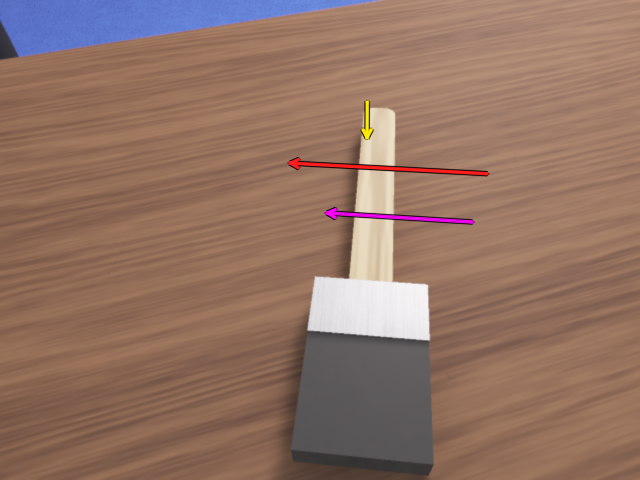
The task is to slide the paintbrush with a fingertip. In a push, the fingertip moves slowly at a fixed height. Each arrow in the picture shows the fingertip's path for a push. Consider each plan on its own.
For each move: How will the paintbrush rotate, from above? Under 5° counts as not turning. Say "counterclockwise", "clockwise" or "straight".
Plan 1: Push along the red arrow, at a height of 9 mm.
counterclockwise
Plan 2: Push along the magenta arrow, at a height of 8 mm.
counterclockwise
